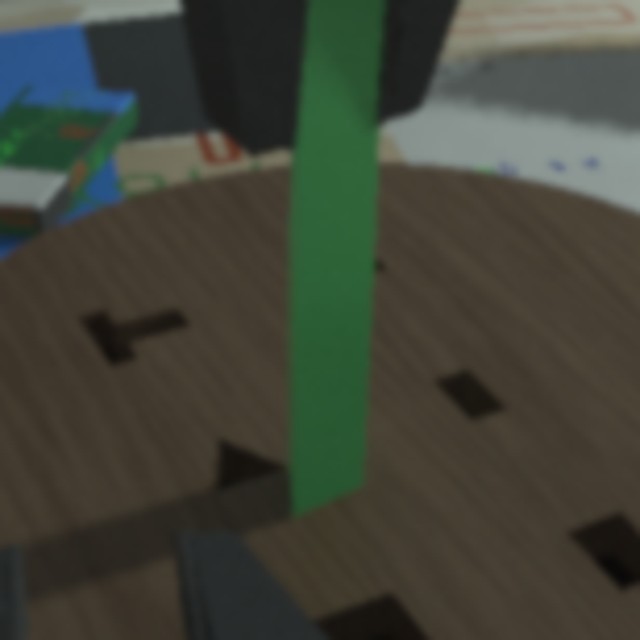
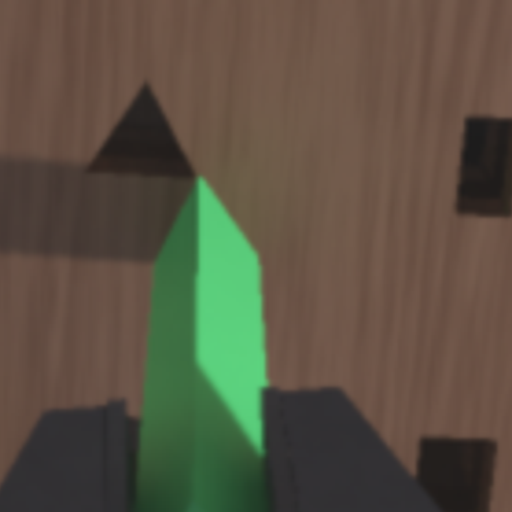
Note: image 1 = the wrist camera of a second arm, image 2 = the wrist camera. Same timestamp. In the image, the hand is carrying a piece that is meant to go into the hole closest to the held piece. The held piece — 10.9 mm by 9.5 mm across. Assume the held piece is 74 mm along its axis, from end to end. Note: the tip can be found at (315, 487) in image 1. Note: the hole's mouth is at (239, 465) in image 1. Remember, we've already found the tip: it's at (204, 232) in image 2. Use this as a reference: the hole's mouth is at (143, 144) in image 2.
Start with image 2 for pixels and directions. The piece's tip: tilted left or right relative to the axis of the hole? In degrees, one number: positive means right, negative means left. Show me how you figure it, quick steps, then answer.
Tip at (204, 232)
50 mm back along its center line: (201, 433)
If it were straight, that would be at (207, 409)
The difference has a component of 4.4 px left
At about 12.44 px/mm, that's 4.4 / 12.44 = 0.4 mm
Its rear end leans asin(0.4 / 50) = 0° that way
Answer: 0
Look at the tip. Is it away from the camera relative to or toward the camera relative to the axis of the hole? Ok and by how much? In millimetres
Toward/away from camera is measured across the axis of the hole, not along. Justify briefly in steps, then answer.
Image 2: tip at (204, 232), hole at (143, 144)
Image 1: tip at (315, 487), hole at (239, 465)
Let g be the gap along the axis, d the offset away from image 2's camera, and s the offset to the right in image 2
s ≈ 6.6 mm
In image 2 it looks 8.5 mm out along the axis: 0.24 g + 0.97 d - 0.06 s = 8.5
In image 1 it looks -3.3 mm out along the axis: 0.77 g - 0.58 d + 0.26 s = -3.3
Solving: g = 0.3 mm, d = 9.1 mm
Answer: Away, 9.1 mm
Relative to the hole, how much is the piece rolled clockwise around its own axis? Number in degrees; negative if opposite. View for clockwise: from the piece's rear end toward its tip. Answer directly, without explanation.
-8
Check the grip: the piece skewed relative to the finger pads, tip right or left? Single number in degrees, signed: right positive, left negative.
2
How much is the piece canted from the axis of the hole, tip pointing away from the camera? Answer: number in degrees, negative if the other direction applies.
-2
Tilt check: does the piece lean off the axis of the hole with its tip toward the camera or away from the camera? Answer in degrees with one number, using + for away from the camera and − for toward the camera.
-2
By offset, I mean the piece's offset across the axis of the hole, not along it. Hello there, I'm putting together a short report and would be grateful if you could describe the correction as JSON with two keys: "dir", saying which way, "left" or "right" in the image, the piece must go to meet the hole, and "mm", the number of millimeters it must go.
{"dir": "left", "mm": 6.6}
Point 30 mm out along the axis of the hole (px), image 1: (232, 274)
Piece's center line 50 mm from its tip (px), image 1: (321, 151)
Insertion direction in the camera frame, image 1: [0.02, 0.77, 0.63]
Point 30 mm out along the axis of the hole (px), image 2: (134, 226)
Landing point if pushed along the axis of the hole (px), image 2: (204, 231)
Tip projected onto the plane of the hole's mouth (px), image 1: (315, 489)
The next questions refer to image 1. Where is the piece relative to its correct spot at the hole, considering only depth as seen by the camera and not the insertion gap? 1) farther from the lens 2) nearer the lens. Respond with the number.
2
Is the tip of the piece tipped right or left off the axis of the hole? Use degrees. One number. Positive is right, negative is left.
-1
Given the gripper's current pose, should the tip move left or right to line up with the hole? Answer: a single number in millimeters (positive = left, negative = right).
9.9
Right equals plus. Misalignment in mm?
9.9 mm
